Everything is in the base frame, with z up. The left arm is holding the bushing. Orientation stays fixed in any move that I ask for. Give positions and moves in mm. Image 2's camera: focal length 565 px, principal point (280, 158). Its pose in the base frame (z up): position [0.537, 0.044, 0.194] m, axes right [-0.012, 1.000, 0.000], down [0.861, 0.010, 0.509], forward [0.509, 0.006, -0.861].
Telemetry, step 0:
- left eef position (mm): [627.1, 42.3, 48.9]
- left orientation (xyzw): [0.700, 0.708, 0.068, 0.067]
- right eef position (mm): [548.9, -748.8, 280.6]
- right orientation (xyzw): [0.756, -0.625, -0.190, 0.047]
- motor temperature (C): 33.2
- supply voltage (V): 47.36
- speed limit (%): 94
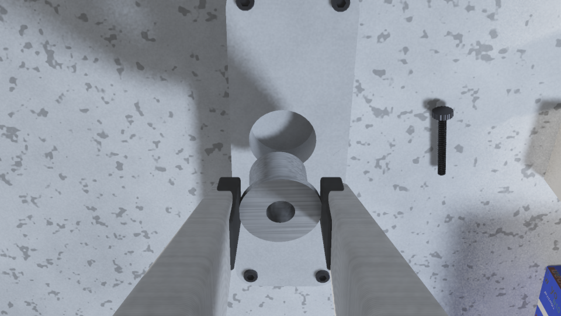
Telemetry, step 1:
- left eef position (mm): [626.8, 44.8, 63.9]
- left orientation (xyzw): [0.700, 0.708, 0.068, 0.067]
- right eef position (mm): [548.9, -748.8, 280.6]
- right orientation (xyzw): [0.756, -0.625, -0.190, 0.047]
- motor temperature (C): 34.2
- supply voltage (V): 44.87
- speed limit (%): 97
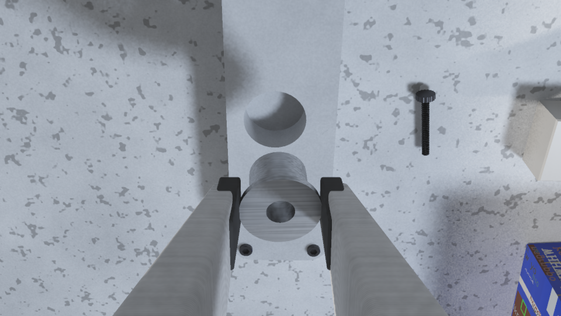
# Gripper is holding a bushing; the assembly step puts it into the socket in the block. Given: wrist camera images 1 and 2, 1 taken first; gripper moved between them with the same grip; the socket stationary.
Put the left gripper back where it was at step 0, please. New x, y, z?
[627.1, 42.3, 48.9]
